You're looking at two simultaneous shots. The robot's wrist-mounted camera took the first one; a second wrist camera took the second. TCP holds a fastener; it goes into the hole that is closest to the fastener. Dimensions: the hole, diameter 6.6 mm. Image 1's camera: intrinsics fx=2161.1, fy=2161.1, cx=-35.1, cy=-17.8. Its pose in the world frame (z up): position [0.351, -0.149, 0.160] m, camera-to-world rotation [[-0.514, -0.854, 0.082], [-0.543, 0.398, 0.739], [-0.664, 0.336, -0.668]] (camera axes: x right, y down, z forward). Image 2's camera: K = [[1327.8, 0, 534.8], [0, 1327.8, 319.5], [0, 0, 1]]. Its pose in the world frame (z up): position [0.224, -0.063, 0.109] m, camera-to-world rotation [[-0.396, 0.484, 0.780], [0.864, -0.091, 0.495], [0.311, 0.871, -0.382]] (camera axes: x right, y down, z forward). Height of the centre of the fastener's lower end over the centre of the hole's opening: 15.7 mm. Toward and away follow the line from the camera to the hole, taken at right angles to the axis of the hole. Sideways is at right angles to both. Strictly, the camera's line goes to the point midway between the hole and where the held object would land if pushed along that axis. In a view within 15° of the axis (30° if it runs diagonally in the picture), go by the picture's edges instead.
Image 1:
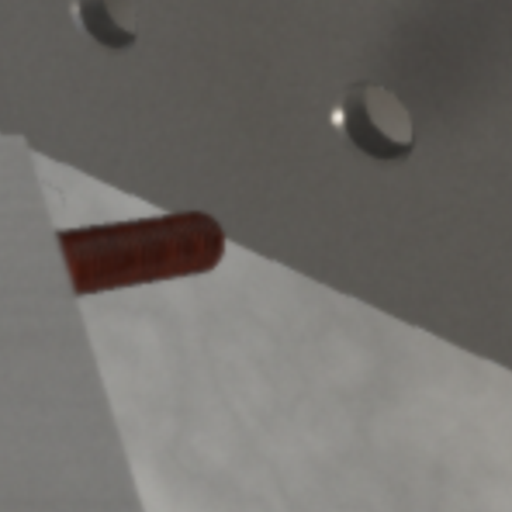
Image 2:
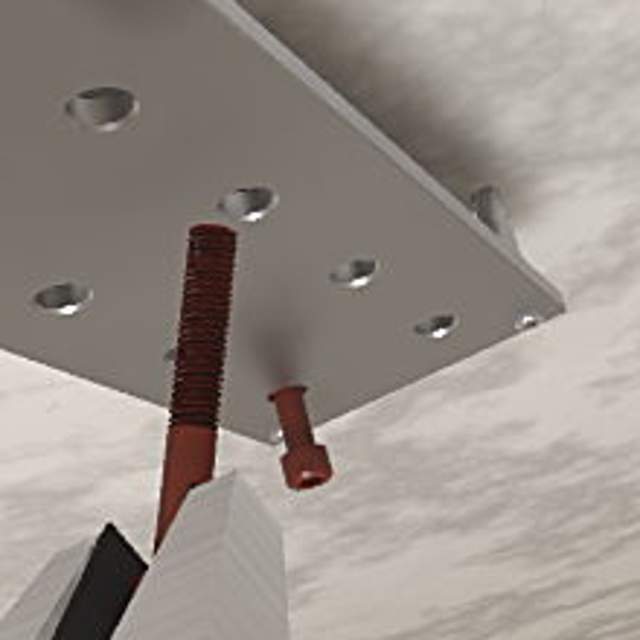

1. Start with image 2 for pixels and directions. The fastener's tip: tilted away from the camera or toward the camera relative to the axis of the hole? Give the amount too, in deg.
Toward, 10°

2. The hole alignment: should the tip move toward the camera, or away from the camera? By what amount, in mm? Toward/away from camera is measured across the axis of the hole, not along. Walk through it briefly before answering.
Image 2: tip at [214, 231], hole at [102, 110]
Image 1: tip at [200, 241], hole at [373, 125]
Let g be the gap along the axis, d the offset away from image 2's camera, and s the offset to the right in image 2
s ≈ 7.9 mm
In image 2 it looks 13.7 mm out along the axis: 0.81 g + 0.58 d - 0.02 s = 13.7
In image 1 it looks -0.4 mm across the axis (down is positive): -0.98 d + 0.19 s = -0.4
Solving: g = 15.7 mm, d = 1.9 mm
Final answer: Toward, 1.9 mm

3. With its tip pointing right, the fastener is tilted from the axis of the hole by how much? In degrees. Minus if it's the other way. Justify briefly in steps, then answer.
Tip at [214, 231]
20 mm back along its center line: [193, 424]
If it were straight, that would be at [259, 408]
The difference has a component of 68.1 px left
At about 10.67 px/mm, that's 68.1 / 10.67 = 6.4 mm
Its rear end leans asin(6.4 / 20) = 19° that way, so its tip points right
Final answer: 19
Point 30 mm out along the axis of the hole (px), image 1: [149, 283]
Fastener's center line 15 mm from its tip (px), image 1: [92, 259]
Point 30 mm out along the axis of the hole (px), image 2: [161, 367]
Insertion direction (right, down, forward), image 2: [-0.31, -0.87, 0.38]
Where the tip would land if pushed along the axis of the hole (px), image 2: [181, 106]
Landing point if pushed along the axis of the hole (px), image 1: [310, 164]

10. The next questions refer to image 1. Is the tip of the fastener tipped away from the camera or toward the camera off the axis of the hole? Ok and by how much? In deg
Away, 17°
